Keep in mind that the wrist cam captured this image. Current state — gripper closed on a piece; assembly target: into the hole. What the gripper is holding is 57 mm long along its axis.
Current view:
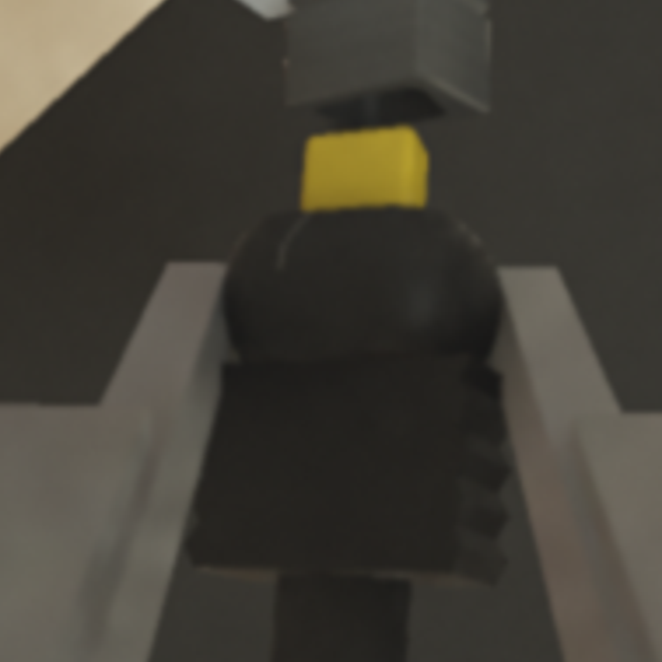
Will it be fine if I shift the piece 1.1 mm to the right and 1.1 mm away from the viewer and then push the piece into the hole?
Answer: No. Tilt the piece's back end 2° to the right, pivoting on its tip. Roll it 10° anticlockwise, as seen from its back end. Then make that move, and slide it straight in.
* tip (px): [373, 145]
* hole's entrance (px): [386, 110]
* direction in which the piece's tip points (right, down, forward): [0.07, -0.93, 0.36]
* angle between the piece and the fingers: 60°
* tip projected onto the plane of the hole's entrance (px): [374, 106]
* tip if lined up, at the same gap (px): [385, 149]
